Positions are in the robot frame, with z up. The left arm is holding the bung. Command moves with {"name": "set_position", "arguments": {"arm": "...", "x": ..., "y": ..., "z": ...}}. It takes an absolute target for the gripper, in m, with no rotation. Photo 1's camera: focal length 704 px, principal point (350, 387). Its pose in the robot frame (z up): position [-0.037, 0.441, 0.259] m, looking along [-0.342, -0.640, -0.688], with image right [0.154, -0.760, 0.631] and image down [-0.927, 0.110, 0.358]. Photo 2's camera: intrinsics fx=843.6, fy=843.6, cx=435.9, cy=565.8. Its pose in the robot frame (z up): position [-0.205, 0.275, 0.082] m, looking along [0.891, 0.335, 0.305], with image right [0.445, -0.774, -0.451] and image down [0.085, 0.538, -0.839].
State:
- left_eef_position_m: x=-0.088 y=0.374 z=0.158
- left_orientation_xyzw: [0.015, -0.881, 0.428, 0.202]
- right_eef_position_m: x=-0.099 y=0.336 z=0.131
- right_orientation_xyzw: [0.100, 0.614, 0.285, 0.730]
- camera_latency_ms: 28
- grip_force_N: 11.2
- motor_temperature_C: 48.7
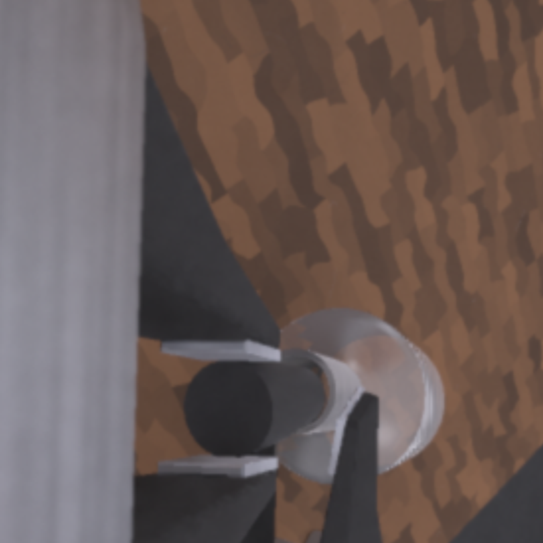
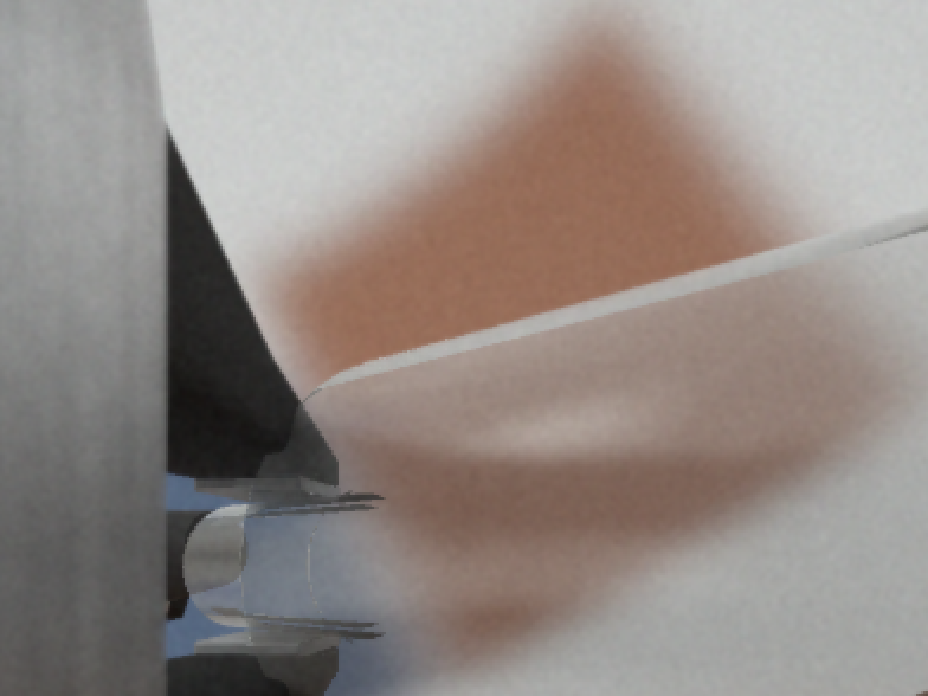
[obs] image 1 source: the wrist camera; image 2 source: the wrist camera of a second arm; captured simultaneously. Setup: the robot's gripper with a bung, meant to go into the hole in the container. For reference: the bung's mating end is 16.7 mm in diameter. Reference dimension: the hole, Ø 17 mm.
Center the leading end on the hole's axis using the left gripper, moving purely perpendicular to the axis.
{"name": "set_position", "arguments": {"arm": "left", "x": -0.088, "y": 0.376, "z": 0.155}}
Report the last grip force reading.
11.2 N
